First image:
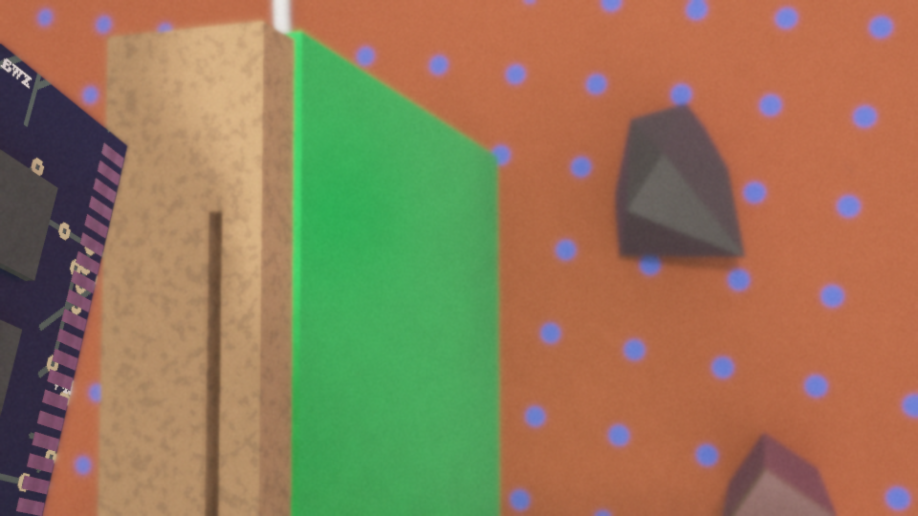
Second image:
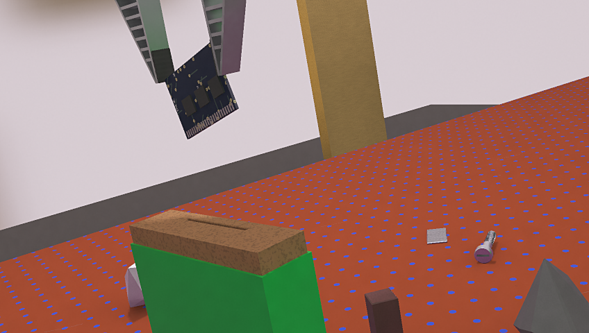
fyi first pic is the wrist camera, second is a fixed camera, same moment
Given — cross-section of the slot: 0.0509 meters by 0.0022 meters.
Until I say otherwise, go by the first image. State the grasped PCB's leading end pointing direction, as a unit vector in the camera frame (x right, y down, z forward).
[0.27, 0.36, 0.89]
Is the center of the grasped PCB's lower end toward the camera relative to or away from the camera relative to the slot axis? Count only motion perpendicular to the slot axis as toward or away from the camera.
toward
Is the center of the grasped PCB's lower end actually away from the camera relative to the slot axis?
no
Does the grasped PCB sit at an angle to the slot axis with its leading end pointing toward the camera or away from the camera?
away
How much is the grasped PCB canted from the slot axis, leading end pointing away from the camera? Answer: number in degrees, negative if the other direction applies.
2
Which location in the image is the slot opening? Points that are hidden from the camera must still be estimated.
(211, 381)
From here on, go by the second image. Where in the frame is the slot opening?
(215, 223)
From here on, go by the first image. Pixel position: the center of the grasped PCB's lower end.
(70, 374)
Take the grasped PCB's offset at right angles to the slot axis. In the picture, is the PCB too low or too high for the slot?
It's too high in the picture.
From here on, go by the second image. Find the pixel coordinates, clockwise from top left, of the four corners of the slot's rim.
(185, 219), (188, 218), (248, 228), (245, 229)
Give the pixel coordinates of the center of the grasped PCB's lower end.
(211, 125)
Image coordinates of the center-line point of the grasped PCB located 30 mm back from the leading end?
(190, 69)
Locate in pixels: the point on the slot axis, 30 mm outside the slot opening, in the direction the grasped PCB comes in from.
(202, 166)
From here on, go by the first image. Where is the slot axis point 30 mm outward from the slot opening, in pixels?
(79, 394)
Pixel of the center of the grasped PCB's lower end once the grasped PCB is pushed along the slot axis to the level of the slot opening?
(289, 358)
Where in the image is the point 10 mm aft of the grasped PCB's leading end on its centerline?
(1, 345)
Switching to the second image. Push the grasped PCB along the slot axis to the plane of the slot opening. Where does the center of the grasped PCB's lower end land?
(230, 214)
